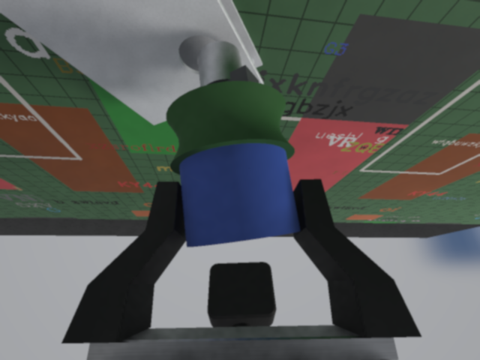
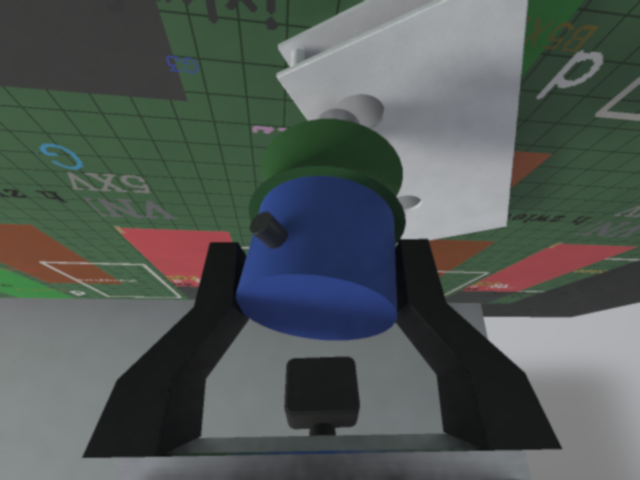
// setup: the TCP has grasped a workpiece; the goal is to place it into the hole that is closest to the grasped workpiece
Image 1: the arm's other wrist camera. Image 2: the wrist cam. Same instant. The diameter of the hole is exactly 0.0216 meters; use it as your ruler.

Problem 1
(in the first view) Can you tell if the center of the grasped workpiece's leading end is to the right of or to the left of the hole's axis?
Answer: Right
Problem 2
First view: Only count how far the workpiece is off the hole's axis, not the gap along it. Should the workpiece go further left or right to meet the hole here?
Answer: left
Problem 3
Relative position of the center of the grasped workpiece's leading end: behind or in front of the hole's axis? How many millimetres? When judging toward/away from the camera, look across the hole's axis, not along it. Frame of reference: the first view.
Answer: In front, 4 mm
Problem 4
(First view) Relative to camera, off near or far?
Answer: Near
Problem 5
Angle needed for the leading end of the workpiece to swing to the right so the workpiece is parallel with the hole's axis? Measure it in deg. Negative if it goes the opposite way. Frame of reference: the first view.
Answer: +8.6
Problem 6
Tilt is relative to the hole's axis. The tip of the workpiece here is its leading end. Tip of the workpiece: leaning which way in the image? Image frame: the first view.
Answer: Left
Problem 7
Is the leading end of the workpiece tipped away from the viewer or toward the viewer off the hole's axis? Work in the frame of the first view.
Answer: Toward
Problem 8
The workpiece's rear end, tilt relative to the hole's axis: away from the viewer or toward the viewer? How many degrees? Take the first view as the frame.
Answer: Away, 10.4 degrees
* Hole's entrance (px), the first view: x=201, y=56
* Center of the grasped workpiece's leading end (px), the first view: x=218, y=56
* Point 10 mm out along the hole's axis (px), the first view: x=200, y=72
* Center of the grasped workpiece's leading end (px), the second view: x=337, y=128
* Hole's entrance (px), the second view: x=357, y=115
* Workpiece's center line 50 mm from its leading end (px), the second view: x=326, y=224
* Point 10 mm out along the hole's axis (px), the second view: x=359, y=134
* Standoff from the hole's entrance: 4 mm
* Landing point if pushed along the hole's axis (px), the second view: x=337, y=121
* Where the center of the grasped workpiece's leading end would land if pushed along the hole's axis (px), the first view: x=218, y=50
